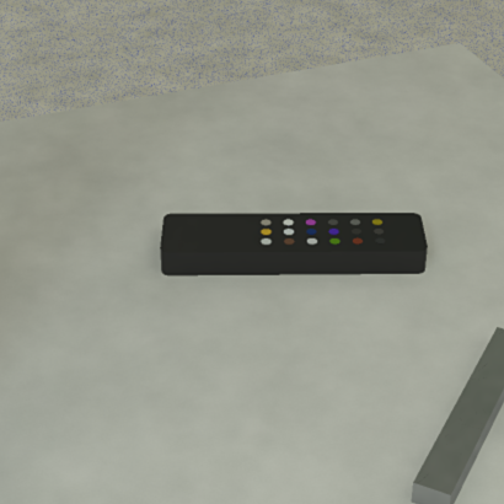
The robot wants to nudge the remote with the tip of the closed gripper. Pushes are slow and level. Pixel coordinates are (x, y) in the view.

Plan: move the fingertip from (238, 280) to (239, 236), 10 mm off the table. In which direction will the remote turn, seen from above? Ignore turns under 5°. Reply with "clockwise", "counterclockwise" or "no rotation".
clockwise
